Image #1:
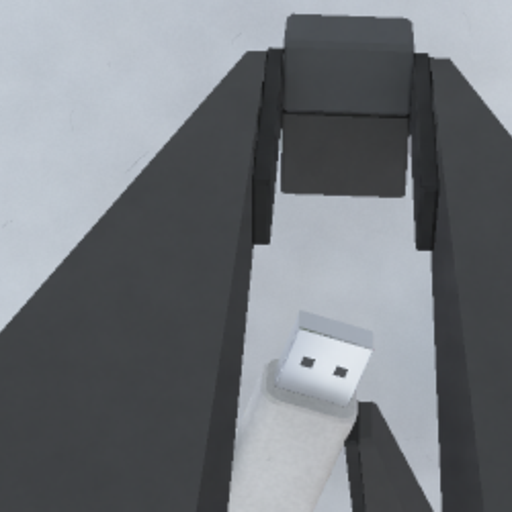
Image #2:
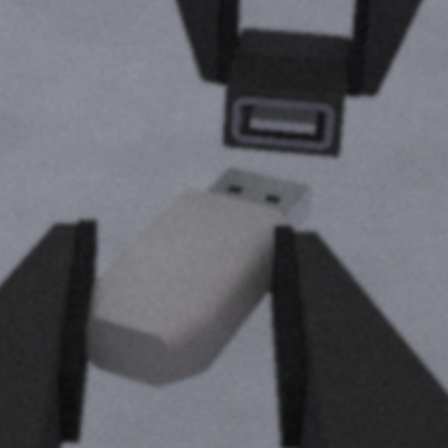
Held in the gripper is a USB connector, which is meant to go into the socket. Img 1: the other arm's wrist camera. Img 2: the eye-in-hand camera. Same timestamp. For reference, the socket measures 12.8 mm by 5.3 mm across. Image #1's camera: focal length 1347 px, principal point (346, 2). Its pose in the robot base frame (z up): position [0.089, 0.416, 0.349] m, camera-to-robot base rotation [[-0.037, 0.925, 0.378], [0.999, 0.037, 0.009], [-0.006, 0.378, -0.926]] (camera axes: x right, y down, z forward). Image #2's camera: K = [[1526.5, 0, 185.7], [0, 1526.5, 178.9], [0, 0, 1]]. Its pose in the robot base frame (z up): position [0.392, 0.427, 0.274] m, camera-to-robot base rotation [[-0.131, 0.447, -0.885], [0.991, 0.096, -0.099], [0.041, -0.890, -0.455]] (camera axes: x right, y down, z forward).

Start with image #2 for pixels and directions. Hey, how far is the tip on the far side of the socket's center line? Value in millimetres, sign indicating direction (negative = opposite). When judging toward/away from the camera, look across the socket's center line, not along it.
-2.2
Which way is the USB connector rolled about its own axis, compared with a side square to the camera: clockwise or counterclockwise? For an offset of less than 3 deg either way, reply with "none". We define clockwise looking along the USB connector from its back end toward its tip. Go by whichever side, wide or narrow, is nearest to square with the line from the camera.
Counterclockwise
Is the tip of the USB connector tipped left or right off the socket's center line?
Right
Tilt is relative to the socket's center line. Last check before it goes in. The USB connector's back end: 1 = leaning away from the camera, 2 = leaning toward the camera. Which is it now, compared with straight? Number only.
1
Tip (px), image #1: (337, 329)
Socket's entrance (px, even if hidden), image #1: (343, 178)
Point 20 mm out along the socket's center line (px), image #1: (338, 293)
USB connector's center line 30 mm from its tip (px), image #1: (274, 472)
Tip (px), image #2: (269, 190)
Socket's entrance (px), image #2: (282, 123)
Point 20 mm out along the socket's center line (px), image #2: (271, 186)
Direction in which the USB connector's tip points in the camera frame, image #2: [0.42, -0.43, 0.80]
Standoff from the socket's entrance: 25.0 mm
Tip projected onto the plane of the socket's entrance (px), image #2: (283, 110)
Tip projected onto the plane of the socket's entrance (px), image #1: (343, 186)
